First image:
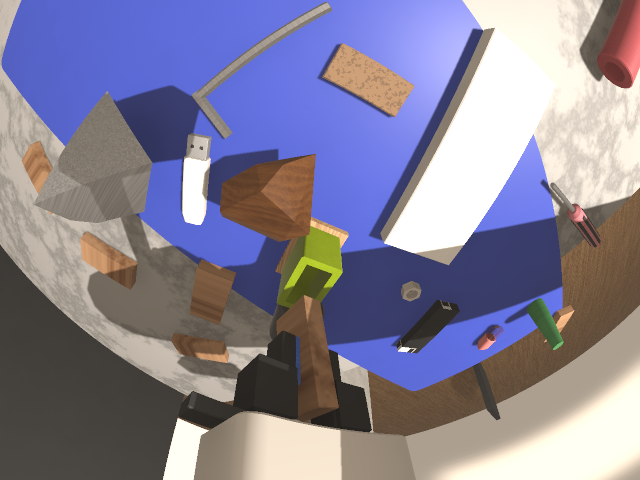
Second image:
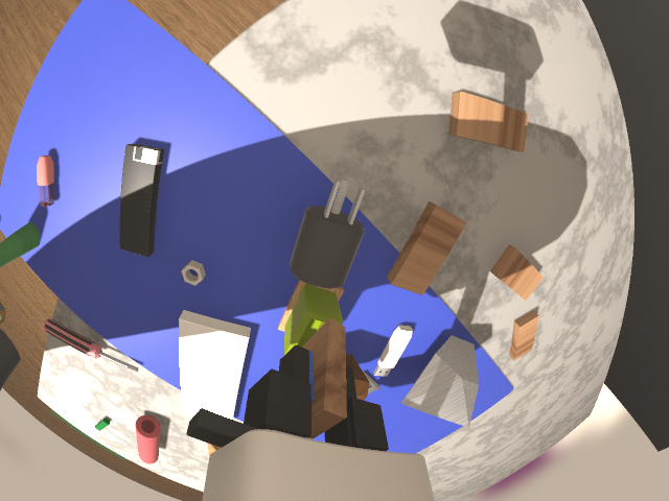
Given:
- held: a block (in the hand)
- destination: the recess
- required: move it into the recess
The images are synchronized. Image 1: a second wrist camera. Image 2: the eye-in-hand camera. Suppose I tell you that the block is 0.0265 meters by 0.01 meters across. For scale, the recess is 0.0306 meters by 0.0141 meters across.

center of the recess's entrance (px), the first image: [307, 288]
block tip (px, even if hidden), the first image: [297, 311]
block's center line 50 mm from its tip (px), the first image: [307, 402]
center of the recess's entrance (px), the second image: [312, 341]
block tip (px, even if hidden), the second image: [322, 337]
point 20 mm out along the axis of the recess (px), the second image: [315, 366]
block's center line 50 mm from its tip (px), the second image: [315, 414]
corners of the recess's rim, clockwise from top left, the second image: [311, 318], [334, 325], [313, 360], [291, 355]
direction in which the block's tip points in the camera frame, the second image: [0.02, -0.36, 0.93]
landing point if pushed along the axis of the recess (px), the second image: [321, 328]
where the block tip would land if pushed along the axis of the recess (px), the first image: [298, 300]
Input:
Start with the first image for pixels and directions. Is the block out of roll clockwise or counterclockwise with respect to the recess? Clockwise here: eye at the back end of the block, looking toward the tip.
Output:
clockwise
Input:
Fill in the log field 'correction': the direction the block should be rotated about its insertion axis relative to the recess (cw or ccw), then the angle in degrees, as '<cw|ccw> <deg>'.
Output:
ccw 12
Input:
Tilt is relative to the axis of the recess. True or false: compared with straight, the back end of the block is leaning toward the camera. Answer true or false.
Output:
false
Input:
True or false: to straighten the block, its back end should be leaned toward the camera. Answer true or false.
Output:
true
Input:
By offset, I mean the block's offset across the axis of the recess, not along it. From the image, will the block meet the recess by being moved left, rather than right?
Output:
No
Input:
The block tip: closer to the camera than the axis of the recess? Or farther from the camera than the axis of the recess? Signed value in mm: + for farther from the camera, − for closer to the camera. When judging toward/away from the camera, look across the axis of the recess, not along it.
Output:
9.8
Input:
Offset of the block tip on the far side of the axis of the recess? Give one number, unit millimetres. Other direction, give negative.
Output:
9.8
